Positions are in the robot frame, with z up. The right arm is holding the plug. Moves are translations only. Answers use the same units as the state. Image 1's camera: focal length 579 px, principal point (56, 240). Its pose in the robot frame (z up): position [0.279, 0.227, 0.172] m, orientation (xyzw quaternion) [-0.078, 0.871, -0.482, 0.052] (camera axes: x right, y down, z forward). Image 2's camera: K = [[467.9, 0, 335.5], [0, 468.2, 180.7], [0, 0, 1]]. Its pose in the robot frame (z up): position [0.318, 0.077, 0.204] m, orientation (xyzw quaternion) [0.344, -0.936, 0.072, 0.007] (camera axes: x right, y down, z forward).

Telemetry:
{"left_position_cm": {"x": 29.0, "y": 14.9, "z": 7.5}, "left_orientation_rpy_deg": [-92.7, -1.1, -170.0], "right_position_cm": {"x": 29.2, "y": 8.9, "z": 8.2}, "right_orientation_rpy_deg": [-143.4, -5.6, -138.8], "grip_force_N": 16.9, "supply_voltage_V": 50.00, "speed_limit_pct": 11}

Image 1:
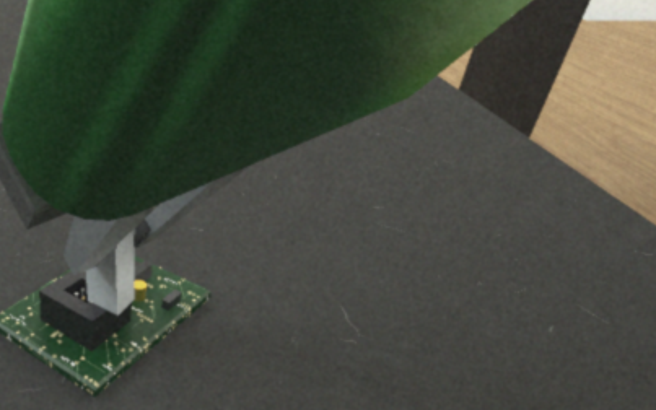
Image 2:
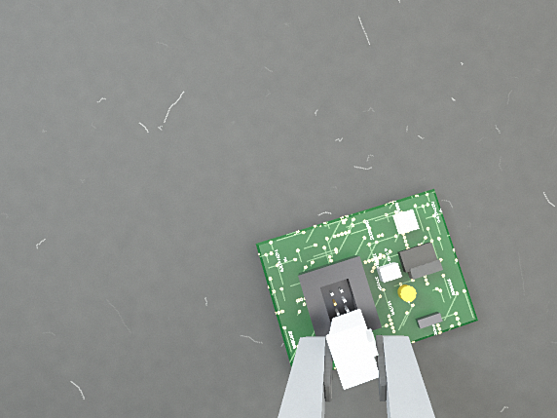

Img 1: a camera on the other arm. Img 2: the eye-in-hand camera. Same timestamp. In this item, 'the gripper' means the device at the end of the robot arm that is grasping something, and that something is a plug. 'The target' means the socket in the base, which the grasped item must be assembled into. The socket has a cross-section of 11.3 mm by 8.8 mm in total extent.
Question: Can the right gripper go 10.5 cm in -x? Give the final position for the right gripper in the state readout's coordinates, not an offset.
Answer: {"x": 18.7, "y": 8.9, "z": 8.2}
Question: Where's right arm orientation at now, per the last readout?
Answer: [-143.4, -5.6, -138.8]
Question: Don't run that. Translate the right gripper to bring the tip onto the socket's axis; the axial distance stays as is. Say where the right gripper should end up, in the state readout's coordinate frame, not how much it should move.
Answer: {"x": 30.0, "y": 8.5, "z": 8.2}
